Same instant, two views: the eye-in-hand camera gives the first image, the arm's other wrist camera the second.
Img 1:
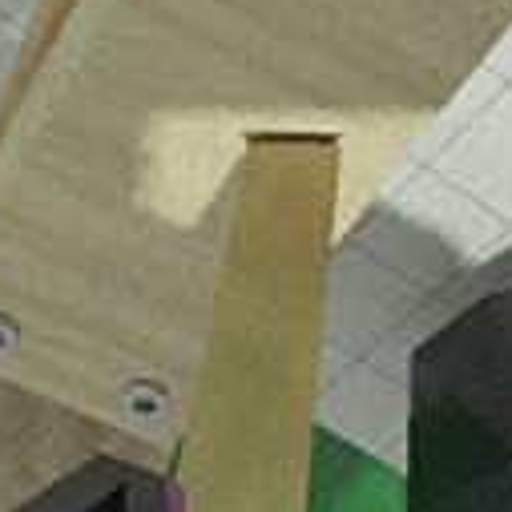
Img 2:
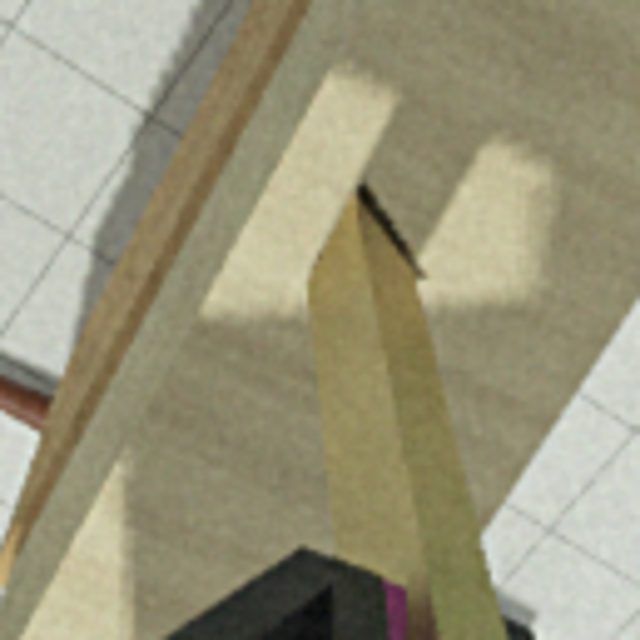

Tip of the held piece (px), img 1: x=296, y=164
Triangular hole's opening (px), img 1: x=289, y=158
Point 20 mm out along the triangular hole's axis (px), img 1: x=285, y=317
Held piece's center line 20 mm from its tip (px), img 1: x=272, y=317
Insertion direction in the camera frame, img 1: [0.07, -0.58, 0.81]
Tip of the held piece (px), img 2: x=357, y=247
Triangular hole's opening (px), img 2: x=366, y=248
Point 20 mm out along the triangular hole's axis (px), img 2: x=369, y=391
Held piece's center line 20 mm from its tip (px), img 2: x=385, y=399
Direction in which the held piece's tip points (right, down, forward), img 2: [-0.13, -0.42, 0.90]
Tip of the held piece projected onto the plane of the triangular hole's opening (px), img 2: x=357, y=245
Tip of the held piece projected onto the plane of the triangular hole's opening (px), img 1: x=296, y=161
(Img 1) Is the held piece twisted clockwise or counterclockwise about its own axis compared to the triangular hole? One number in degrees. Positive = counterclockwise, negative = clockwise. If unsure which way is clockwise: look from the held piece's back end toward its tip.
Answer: 3
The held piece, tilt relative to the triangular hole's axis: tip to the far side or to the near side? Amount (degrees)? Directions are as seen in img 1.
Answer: 2 deg to the far side
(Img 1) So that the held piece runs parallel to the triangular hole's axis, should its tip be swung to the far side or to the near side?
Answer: Near side
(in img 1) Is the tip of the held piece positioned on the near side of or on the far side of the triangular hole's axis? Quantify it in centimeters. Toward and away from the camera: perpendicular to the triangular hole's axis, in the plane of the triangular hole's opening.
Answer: 0.03 cm to the far side
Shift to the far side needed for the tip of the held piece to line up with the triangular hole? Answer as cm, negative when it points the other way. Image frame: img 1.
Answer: -0.03
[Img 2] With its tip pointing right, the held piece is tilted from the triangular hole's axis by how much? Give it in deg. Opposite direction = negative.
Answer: -4
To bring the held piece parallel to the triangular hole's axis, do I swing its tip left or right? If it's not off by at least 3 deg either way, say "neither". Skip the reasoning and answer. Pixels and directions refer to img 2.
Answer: Right
